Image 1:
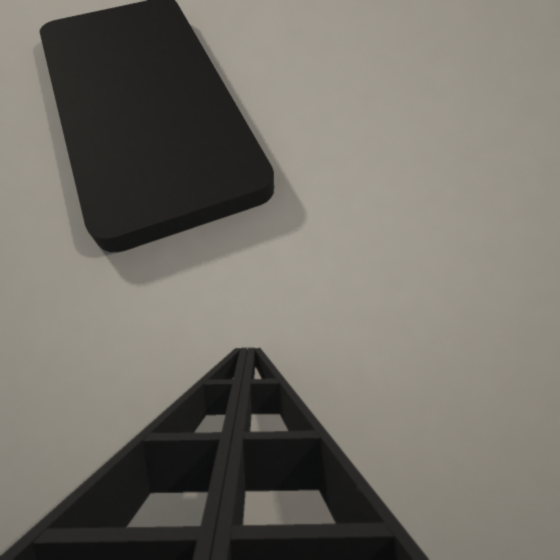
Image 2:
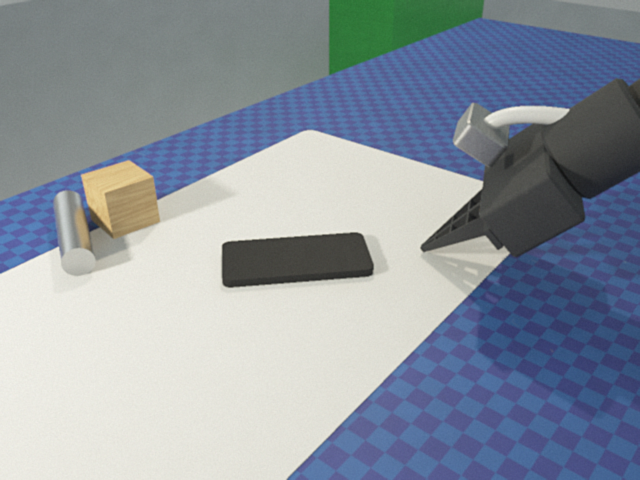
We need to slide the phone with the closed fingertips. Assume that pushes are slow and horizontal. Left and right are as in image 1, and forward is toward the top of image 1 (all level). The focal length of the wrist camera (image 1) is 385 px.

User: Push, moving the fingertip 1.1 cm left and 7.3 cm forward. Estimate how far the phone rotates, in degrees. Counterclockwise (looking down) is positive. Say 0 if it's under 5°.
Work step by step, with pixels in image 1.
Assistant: The push goes from (248, 356) to (226, 164).
In image 1, it goes mostly up.
The center of mass is at (143, 99).
The push's line passes right of the center of mass.
Pushing up, right of the center of mass, turns it counterclockwise.
Answer: 7
